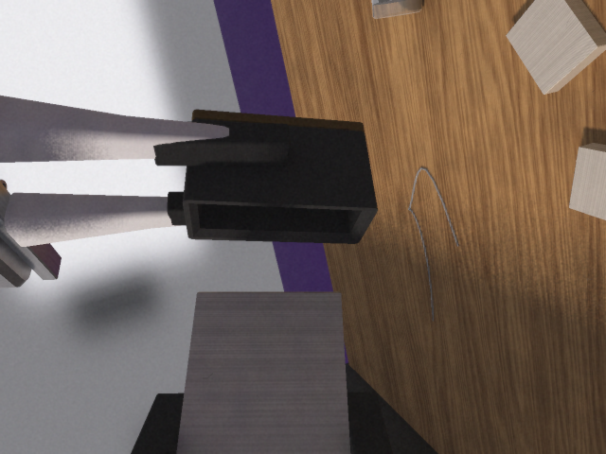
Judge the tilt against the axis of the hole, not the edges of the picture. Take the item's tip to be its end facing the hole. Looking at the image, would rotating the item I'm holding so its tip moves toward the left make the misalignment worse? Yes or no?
No
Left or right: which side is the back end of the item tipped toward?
Left
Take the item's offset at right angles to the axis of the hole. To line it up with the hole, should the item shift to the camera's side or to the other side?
the camera's side
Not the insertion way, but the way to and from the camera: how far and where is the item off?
28.2 mm too far from the camera
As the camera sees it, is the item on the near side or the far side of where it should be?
the far side
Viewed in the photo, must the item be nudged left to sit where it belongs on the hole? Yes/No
No
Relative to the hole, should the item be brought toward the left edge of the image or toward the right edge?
It should be brought toward the right edge.
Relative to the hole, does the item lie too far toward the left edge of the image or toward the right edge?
It lies too far toward the left edge.
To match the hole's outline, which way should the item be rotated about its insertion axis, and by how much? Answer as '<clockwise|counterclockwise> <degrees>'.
clockwise 8
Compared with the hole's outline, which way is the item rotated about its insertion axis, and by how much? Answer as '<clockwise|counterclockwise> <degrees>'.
counterclockwise 8
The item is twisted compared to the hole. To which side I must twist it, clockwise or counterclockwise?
Clockwise
